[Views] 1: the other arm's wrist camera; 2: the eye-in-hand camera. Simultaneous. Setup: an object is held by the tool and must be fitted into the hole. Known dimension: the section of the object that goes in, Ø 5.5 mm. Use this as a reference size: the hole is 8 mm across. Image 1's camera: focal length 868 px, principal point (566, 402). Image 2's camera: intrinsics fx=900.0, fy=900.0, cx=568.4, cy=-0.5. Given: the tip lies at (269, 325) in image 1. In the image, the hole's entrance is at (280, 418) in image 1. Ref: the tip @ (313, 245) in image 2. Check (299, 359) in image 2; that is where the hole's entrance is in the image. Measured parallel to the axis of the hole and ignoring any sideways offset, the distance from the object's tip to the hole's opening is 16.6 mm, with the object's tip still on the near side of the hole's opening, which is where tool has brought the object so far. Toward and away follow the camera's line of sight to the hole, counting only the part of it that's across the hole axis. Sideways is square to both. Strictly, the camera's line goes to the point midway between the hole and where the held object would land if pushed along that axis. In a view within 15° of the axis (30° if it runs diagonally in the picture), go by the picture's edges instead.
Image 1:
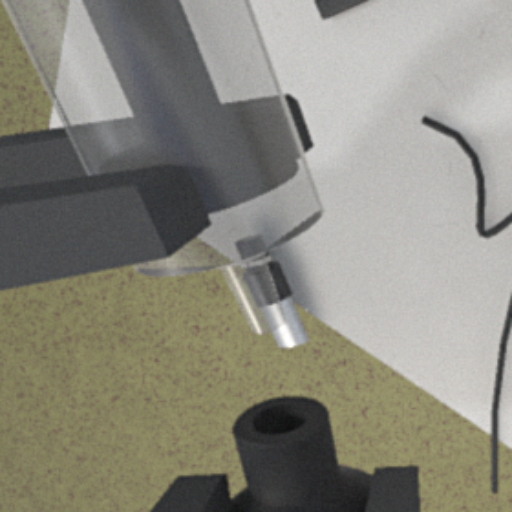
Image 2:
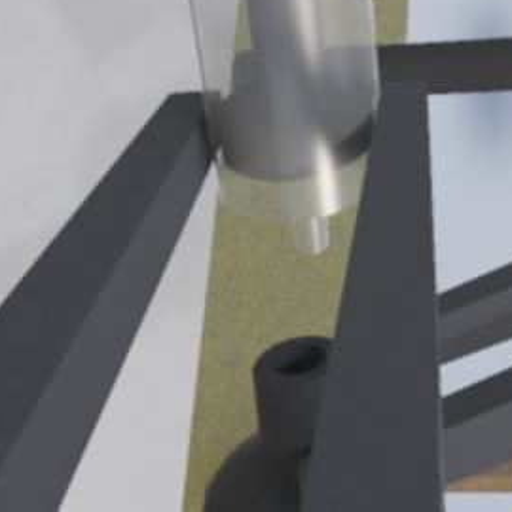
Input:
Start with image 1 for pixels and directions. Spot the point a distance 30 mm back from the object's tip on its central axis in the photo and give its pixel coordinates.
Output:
(169, 89)
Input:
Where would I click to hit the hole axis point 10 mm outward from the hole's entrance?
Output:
(266, 358)
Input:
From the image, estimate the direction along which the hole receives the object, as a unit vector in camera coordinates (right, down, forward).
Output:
[0.01, 0.84, 0.54]
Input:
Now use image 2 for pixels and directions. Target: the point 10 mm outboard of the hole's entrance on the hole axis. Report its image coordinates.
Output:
(293, 297)
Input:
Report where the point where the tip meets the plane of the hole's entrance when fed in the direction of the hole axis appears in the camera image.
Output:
(321, 345)
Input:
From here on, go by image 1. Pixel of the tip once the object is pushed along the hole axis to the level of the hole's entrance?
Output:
(293, 431)
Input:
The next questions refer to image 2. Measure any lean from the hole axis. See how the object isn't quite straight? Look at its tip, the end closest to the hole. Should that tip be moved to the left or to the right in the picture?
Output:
Left
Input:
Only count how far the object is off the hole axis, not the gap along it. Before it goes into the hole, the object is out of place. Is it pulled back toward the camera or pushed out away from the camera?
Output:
Pushed out
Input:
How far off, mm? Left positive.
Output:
-3.4 mm
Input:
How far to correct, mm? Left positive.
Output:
3.4 mm
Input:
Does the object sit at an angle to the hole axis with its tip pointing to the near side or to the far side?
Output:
Far side
